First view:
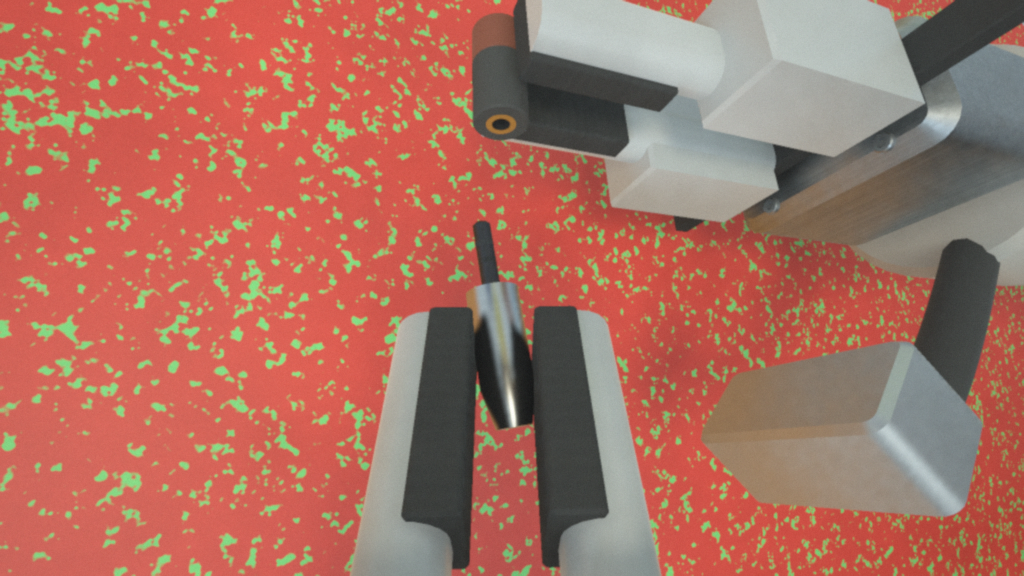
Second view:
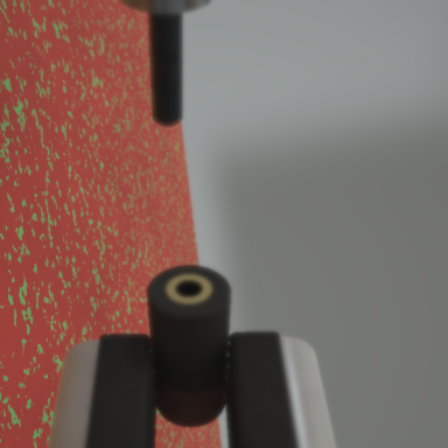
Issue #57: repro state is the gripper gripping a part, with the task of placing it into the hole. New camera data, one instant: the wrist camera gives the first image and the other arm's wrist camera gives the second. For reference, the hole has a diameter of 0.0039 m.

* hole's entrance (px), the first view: (501, 124)
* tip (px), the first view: (481, 223)
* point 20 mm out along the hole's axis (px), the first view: (503, 210)
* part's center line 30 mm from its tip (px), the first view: (506, 376)
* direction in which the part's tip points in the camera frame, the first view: [-0.17, -0.94, 0.29]
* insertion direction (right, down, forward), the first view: [-0.03, -0.94, 0.33]
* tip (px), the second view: (167, 120)
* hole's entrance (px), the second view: (189, 288)
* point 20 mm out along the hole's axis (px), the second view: (186, 154)
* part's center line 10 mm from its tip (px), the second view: (165, 33)
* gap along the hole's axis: 22.2 mm
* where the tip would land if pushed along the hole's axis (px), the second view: (173, 271)
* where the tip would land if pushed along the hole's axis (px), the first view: (479, 126)

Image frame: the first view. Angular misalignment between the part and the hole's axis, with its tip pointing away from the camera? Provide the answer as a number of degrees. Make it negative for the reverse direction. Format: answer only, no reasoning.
-1.5

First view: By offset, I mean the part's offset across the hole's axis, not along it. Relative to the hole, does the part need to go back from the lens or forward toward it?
Forward toward the lens, 0.7 mm.

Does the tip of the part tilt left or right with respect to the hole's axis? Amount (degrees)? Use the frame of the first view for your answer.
left, 7.7°

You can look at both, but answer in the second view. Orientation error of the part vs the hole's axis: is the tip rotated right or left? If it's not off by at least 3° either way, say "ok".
ok
